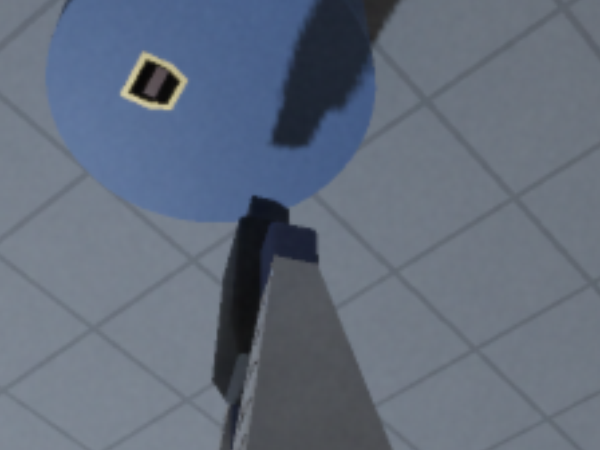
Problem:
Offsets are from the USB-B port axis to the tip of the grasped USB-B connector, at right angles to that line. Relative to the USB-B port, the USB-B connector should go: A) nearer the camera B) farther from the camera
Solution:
A
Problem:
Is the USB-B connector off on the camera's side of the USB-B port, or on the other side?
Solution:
the other side
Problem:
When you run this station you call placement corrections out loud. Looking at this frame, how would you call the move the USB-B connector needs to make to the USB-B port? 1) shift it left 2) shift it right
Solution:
1
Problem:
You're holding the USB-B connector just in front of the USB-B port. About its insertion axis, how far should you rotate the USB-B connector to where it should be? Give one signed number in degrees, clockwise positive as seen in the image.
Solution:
+14°
